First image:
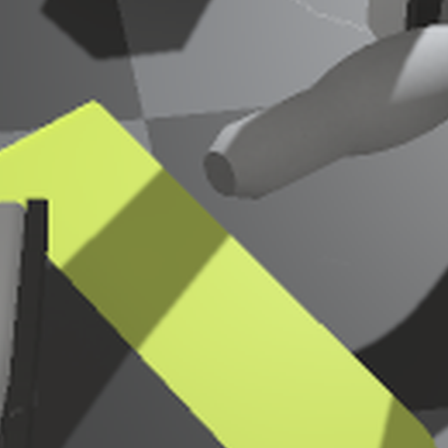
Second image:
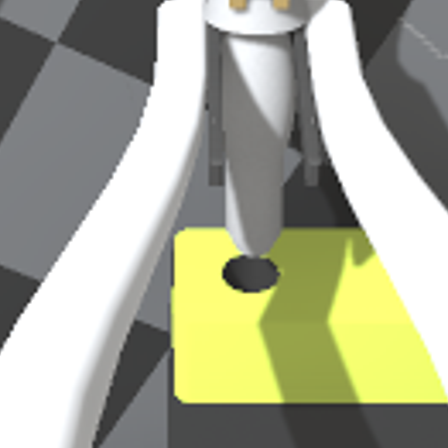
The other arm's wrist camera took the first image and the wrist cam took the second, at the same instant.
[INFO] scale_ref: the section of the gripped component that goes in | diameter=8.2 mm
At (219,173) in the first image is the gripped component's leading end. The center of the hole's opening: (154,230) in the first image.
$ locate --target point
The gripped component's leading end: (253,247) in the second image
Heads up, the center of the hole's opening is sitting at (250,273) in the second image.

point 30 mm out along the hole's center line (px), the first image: (374,102)
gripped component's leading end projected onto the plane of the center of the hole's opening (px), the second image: (252,289)
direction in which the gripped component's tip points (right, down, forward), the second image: [0.00, 0.93, 0.36]
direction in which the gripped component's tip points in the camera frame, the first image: [-0.77, 0.36, -0.53]

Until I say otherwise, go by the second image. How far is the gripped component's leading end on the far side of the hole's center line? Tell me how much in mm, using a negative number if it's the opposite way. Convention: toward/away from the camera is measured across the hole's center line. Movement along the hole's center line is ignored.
-3.6

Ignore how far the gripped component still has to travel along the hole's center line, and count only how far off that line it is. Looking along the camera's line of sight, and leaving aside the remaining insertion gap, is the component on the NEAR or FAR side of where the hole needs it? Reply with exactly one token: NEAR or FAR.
NEAR
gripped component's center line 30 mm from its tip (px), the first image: (427,75)

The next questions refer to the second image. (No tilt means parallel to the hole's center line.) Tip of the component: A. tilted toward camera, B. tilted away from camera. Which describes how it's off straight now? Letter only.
A

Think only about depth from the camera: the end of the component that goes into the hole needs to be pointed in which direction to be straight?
Away from the camera
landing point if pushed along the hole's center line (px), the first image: (157,209)
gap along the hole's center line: 8.0 mm
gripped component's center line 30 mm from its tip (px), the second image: (256,59)

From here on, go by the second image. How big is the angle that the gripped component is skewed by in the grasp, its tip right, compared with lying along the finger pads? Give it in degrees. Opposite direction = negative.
0
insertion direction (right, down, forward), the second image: [0.00, 0.88, 0.48]

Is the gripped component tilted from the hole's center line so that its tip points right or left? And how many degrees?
right, 1°
